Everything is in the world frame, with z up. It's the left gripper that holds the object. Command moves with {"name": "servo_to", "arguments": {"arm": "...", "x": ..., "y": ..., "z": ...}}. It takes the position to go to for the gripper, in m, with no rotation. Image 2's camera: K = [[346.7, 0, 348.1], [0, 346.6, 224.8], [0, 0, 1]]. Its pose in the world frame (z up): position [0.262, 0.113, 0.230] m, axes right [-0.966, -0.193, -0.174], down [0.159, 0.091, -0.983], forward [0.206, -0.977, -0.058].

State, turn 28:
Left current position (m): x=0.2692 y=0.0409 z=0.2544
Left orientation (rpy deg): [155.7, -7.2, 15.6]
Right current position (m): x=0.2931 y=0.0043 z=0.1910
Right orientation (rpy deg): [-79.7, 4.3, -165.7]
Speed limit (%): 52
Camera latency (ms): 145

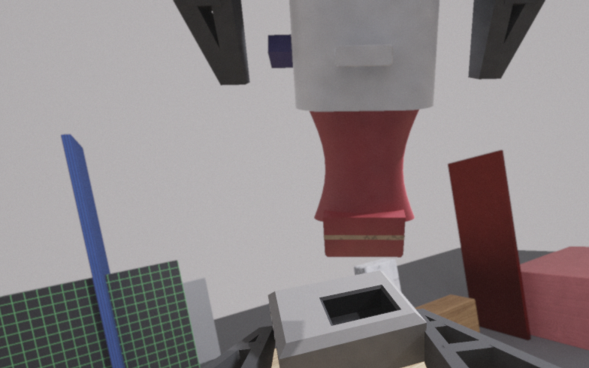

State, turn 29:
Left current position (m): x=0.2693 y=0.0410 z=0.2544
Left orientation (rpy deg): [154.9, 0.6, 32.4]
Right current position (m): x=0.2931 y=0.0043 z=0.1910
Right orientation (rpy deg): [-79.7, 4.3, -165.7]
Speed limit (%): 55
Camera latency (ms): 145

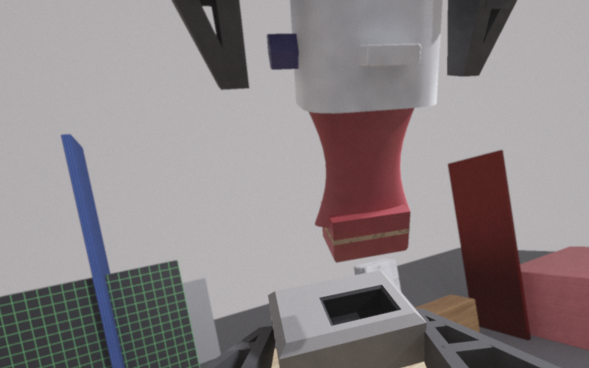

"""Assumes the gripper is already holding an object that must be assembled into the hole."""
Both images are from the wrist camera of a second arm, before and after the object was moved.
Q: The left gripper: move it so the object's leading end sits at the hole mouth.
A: {"name": "servo_to", "arguments": {"arm": "left", "x": 0.2758, "y": 0.0295, "z": 0.2360}}

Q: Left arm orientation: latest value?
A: [154.9, 0.6, 32.4]

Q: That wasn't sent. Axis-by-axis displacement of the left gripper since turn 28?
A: x=0.0001 y=0.0001 z=0.0000

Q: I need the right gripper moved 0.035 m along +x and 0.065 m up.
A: {"name": "servo_to", "arguments": {"arm": "right", "x": 0.3281, "y": 0.0043, "z": 0.2560}}
